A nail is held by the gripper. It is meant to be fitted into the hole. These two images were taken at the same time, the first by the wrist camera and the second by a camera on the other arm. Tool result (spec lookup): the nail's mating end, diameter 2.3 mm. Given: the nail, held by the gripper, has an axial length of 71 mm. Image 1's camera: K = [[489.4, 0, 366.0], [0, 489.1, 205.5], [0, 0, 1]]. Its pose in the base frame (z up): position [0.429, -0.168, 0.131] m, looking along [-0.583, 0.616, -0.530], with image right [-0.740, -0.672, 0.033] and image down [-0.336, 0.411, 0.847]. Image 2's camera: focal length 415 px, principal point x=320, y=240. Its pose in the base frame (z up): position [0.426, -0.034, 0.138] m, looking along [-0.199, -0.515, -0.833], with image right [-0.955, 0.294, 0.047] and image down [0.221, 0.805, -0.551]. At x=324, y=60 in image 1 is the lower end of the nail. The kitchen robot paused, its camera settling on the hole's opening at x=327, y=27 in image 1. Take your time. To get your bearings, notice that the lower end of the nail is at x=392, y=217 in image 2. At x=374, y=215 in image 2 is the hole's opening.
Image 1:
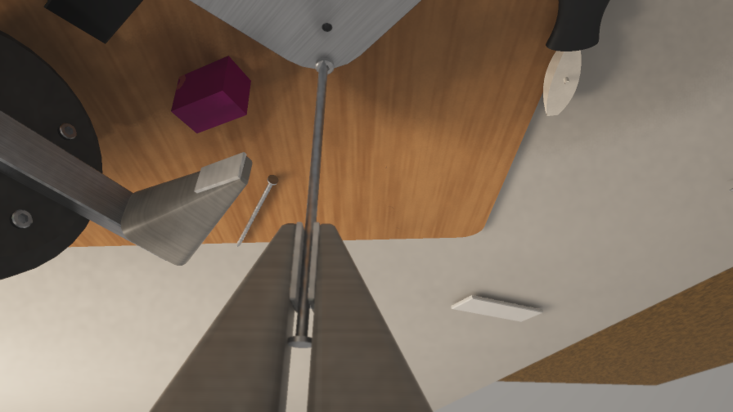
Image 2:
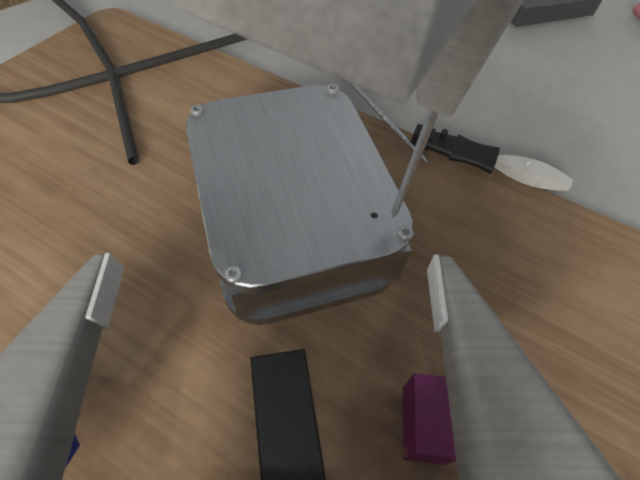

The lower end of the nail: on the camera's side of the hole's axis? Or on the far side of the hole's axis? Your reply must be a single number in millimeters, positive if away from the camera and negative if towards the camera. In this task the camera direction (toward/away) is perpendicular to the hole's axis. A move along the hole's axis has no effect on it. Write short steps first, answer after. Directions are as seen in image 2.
Image 2: tip at x=392, y=217, hole at x=374, y=215
Image 1: tip at x=324, y=60, hole at x=327, y=27
Let g be the gap along the axis, d the offset away from image 2's camera, and s the offset to the right in image 2
s ≈ 5.9 mm
In image 2 it looks 0.7 mm out along the axis: 0.62 g + 0.79 d - 0.03 s = 0.7
In image 1 it looks 7.9 mm out along the axis: 0.61 g - 0.24 d + 0.75 s = 7.9
Solving: g = 4.7 mm, d = -2.6 mm
So: -2.6
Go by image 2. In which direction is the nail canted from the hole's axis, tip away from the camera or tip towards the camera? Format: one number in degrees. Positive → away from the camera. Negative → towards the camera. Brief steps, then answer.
If it were straight, the nail would be seen about 38° from end-on
It's seen about 35° from end-on
Its back end leans 38 - 35 = 3° towards the camera, so its tip points away from the camera
So: 3
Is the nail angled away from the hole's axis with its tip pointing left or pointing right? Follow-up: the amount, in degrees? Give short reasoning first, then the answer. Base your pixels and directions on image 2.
Tip at x=392, y=217
30 mm back along its center line: x=417, y=153
If it were straight, that would be at x=415, y=147
The difference has a component of 3.6 px right
At about 4.01 px/mm, that's 3.6 / 4.01 = 0.9 mm
Its back end leans asin(0.9 / 30) = 2° that way, so its tip points left
So: Left, 2°
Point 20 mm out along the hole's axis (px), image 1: x=326, y=85
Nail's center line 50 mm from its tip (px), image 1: x=309, y=239
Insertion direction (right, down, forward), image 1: [-0.03, -0.85, 0.53]
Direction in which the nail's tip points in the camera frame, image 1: [0.02, -0.87, 0.49]
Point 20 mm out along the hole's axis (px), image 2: x=384, y=173
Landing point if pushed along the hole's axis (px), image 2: x=390, y=226
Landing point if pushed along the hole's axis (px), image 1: x=324, y=48
